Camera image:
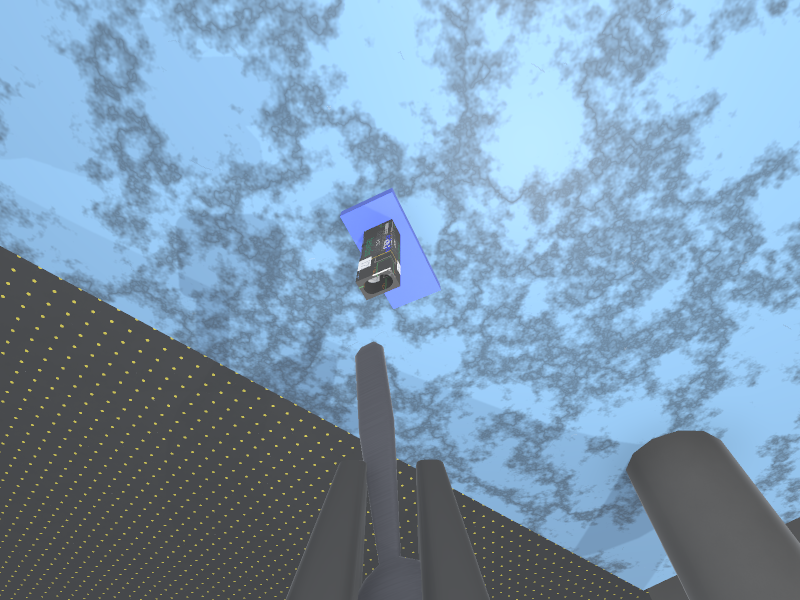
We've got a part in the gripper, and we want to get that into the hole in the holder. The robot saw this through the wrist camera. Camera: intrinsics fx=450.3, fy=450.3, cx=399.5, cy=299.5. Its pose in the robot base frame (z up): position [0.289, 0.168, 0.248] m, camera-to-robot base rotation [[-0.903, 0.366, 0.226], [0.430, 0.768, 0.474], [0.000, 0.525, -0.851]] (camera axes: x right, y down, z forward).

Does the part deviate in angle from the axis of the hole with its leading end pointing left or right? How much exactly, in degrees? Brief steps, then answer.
Leading end at (368, 347)
50 mm back along its center line: (379, 451)
If it were straight, that would be at (358, 456)
The difference has a component of 20.4 px right
At about 3.57 px/mm, that's 20.4 / 3.57 = 5.7 mm
Its tail end leans asin(5.7 / 50) = 7° that way, so its leading end points left
So: Left, 7°

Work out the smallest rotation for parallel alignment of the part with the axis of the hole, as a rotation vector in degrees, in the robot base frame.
[1, 7, 0]

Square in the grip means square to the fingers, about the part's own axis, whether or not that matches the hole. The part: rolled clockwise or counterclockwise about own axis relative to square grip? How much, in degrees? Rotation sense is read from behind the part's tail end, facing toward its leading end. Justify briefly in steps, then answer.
Across its leading end, its midline runs from (360, 350) to (376, 343)
Square in the fingers, that would run from (359, 347) to (377, 346)
So it's rolled about 26° counterclockwise
So: Counterclockwise, 26°

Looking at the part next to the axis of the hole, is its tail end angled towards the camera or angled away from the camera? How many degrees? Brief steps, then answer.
If it were straight, the part would be seen about 38° from end-on
It's seen about 36° from end-on
Its tail end leans 38 - 36 = 2° towards the camera, so its leading end points away from the camera
So: Towards, 2°

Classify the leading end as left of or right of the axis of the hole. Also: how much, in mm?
Left, 1.5 mm

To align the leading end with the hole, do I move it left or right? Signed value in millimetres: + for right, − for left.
+1.5

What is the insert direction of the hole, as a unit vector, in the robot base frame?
[0.00, 0.00, -1.00]

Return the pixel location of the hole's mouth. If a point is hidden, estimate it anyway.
(378, 284)

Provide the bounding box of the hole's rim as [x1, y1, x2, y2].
[363, 274, 392, 293]

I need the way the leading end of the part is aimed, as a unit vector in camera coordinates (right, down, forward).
[-0.12, -0.50, 0.86]

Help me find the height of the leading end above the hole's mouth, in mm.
46.2 mm

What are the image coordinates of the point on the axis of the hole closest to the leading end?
(373, 345)

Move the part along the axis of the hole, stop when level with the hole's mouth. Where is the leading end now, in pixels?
(374, 285)
